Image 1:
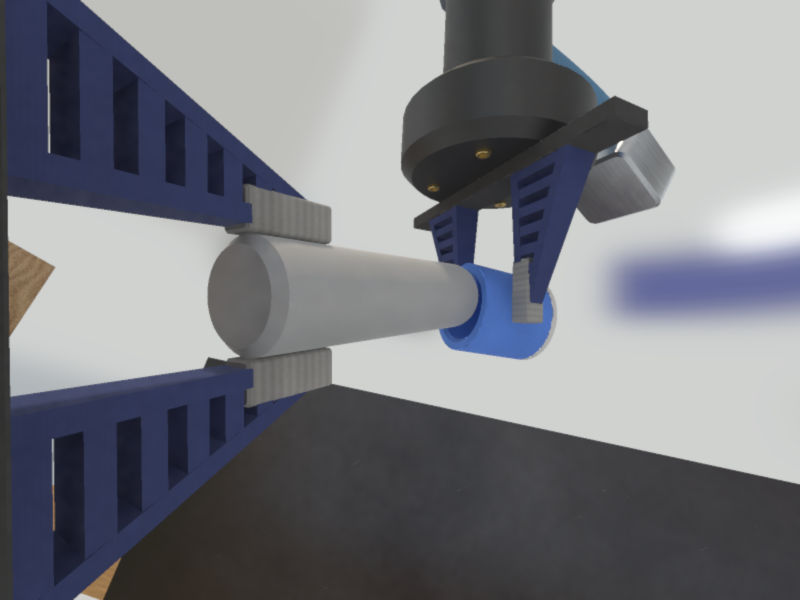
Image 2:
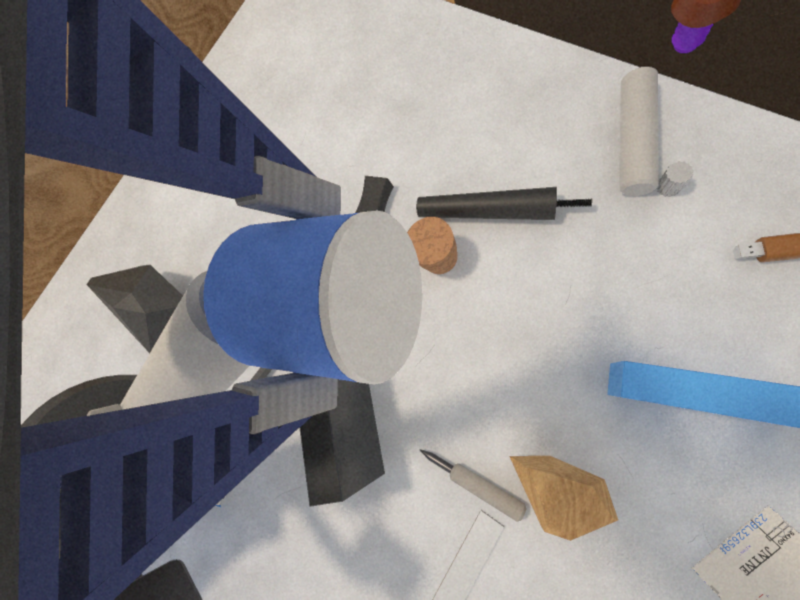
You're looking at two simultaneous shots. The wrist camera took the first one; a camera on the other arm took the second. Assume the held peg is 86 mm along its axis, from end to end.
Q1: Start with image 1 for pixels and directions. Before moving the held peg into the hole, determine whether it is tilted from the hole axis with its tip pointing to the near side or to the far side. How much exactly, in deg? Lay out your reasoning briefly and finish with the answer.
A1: If it were straight, the held peg would be seen about 60° from end-on
It's seen about 26° from end-on
Its back end leans 60 - 26 = 34° to the near side, so its tip points to the far side
Answer: 34° to the far side
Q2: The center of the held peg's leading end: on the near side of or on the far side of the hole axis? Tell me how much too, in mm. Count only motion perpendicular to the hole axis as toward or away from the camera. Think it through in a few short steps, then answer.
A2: Image 1: tip at (450, 295), hole at (459, 306)
Image 2: tip at (241, 302), hole at (268, 295)
Let g be the gap along the axis, d the offset away from image 1's camera, and s the offset downward in image 1
s ≈ -3.1 mm
In image 1 it looks 3.9 mm out along the axis: 0.85 g + 0.53 d + 0.01 s = 3.9
In image 2 it looks 1.8 mm across the axis (down is positive): -0.98 d - 0.19 s = 1.8
Solving: g = 5.4 mm, d = -1.2 mm
Answer: 1.2 mm to the near side
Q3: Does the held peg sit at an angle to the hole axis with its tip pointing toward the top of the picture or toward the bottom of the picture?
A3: Up
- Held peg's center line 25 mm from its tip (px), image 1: (415, 295)
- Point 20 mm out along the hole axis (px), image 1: (411, 296)
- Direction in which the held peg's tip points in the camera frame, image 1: [0.55, -0.01, 0.84]
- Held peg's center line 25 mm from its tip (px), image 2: (205, 350)
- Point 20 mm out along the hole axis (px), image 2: (212, 294)
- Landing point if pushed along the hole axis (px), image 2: (258, 303)
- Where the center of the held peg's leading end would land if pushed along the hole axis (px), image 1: (463, 298)
